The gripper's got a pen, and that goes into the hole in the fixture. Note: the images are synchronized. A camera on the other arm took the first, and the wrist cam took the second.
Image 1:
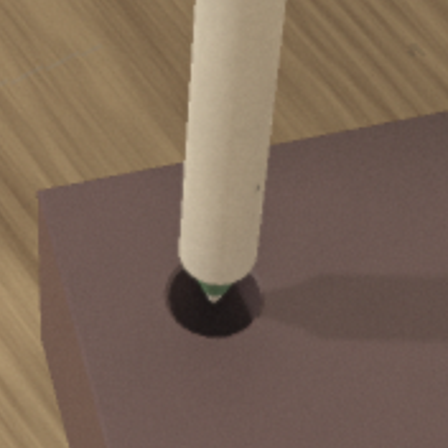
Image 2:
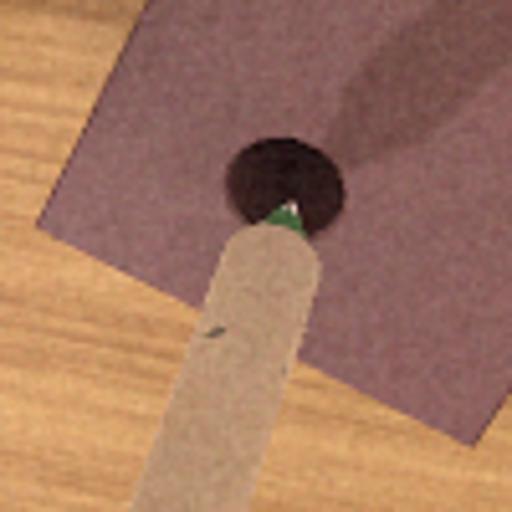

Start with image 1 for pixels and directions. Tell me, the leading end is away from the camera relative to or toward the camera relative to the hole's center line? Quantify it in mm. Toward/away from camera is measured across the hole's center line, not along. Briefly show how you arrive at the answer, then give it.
Image 1: leading end at x=213, y=298, hole at x=214, y=295
Image 2: leading end at x=291, y=205, hole at x=285, y=190
Let g be the gap along the axis, d the offset away from image 1's camera, and s the offset to the right in image 1
s ≈ -0.1 mm
In image 1 it looks -0.4 mm out along the axis: 0.51 g + 0.86 d = -0.4
In image 2 it looks 1.0 mm out along the axis: 0.54 g - 0.39 d - 0.75 s = 1.0
Solving: g = 1.0 mm, d = -1.0 mm
Answer: 1.0 mm toward

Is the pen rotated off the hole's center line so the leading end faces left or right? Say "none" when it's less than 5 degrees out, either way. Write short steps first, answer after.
Leading end at x=213, y=298
30 mm back along its center line: x=228, y=138
If it were straight, that would be at x=228, y=138
The difference has a component of 0.0 px right
At about 10.49 px/mm, that's 0.0 / 10.49 = 0.0 mm
Its tail end leans asin(0.0 / 30) = 0° that way
Answer: none

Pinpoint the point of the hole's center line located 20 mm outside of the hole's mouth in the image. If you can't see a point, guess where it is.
x=224, y=192

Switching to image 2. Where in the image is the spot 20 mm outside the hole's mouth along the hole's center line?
x=240, y=320

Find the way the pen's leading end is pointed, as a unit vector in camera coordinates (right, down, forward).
[0.33, -0.44, 0.84]

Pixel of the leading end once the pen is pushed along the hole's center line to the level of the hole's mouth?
x=293, y=199

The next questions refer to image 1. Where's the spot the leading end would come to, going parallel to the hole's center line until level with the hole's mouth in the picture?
x=213, y=303
